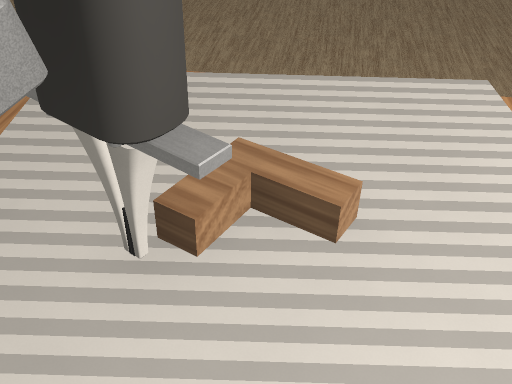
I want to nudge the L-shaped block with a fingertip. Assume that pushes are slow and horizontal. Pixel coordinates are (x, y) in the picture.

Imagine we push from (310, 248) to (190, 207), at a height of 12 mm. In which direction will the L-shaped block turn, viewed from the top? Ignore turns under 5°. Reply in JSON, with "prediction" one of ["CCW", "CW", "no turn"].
{"prediction": "CW"}
